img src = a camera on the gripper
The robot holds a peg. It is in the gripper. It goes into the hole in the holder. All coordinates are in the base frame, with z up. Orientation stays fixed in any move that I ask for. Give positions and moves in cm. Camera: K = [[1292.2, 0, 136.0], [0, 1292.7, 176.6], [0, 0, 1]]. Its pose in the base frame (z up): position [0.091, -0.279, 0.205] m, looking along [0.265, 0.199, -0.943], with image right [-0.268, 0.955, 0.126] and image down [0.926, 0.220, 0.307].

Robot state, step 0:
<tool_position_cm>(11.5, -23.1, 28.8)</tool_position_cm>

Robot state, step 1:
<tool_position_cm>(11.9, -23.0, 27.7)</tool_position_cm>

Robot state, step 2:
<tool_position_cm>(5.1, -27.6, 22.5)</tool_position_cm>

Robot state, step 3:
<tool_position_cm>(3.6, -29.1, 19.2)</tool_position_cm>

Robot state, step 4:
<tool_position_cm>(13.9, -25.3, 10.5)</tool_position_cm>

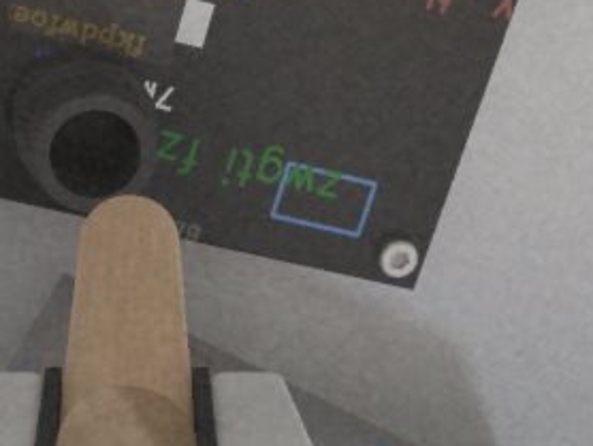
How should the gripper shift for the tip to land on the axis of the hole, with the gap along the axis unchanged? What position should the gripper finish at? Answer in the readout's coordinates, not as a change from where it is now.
(14.1, -25.2, 10.5)

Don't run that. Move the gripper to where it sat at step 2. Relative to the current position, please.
(-8.8, -2.3, 12.0)
